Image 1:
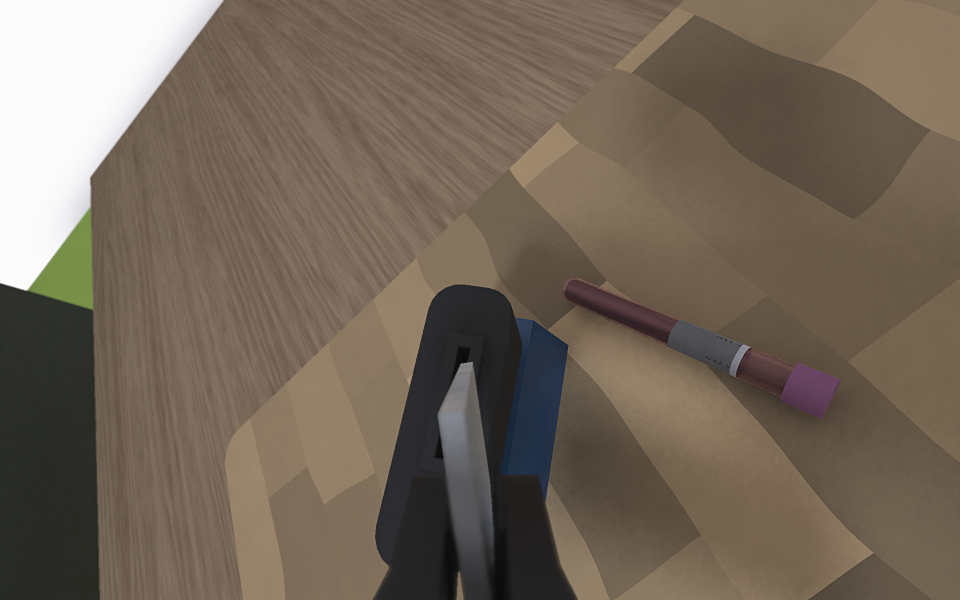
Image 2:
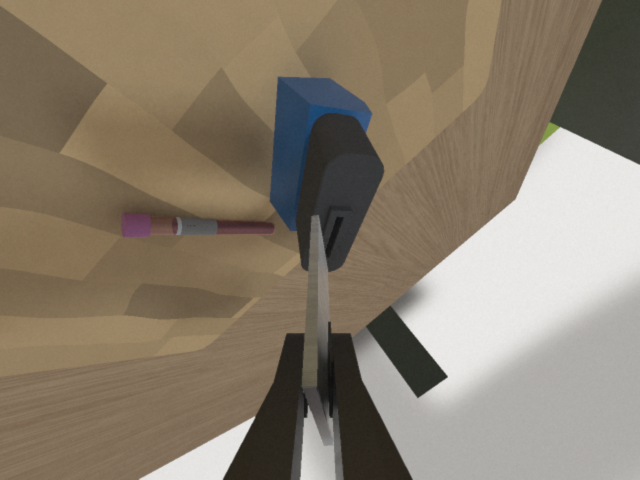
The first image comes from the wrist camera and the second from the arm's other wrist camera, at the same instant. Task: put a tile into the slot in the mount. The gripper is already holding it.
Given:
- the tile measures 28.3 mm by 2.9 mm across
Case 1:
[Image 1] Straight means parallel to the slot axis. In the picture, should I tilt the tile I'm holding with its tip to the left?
No

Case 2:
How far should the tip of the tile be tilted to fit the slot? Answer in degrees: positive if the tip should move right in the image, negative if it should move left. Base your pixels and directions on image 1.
+8.4°

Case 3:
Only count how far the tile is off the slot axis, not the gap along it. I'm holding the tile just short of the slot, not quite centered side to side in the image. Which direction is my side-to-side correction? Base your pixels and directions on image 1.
Leftward.

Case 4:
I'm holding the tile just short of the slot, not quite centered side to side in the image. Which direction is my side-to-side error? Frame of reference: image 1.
Rightward.

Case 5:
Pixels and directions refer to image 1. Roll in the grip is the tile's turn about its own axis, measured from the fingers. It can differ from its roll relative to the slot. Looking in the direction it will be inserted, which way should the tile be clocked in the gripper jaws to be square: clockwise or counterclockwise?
Clockwise

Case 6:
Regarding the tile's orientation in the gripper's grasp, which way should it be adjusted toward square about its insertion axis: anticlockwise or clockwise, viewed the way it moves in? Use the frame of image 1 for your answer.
Clockwise

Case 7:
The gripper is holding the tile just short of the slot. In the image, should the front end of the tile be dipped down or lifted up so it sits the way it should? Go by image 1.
down

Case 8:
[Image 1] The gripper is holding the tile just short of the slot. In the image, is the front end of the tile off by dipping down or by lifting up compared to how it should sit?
up

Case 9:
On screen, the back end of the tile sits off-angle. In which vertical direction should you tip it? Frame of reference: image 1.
Up

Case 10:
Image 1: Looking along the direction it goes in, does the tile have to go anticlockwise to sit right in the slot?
No

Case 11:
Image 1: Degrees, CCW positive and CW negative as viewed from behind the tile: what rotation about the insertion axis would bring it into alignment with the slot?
-18.6°

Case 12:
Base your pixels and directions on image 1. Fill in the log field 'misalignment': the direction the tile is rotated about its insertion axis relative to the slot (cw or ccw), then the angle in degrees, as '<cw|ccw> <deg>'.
ccw 18.6

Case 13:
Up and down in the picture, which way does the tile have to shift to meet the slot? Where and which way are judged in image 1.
Up

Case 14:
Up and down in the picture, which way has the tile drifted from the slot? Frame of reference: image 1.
Down
